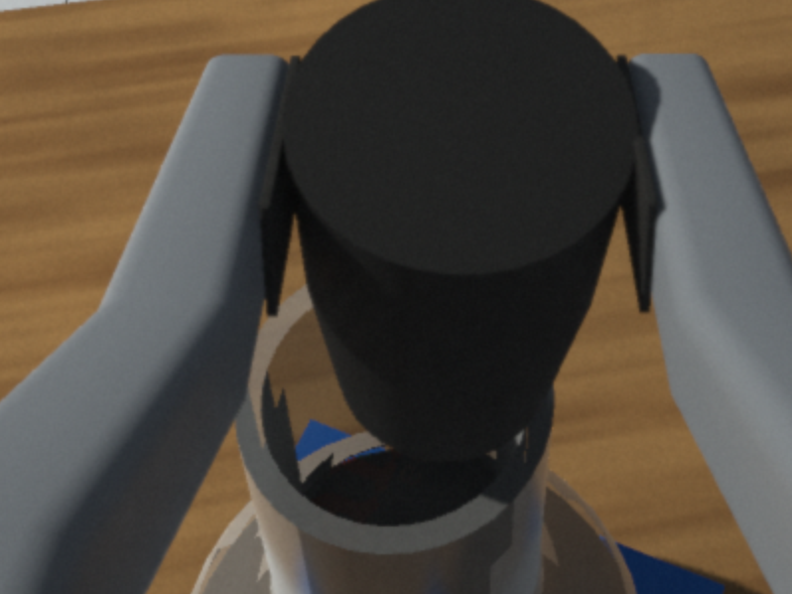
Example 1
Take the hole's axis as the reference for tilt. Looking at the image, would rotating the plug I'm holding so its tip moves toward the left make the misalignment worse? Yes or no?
Yes

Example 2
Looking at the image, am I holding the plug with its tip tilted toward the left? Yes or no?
Yes

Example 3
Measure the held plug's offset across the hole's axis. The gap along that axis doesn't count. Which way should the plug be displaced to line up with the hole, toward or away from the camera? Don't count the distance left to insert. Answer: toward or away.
toward

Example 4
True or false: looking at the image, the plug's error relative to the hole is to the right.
True

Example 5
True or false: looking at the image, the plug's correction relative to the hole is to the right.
False
